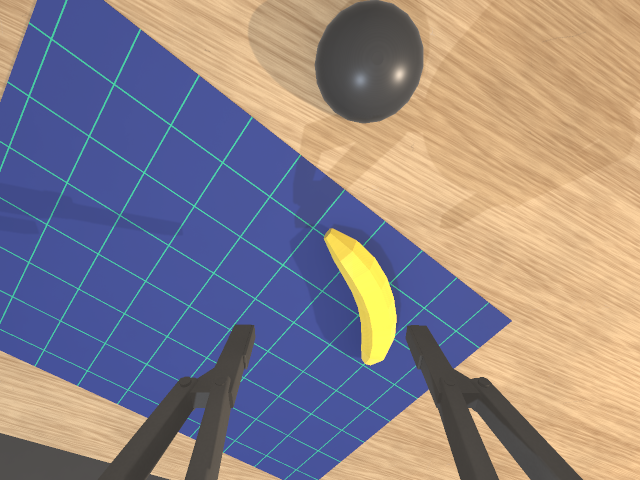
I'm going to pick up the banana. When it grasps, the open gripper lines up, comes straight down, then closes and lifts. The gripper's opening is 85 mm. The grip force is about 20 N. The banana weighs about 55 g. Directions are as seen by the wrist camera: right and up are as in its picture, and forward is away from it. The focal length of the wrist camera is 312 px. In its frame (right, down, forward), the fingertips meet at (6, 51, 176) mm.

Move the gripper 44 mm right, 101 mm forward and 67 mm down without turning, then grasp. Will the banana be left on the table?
Yes.
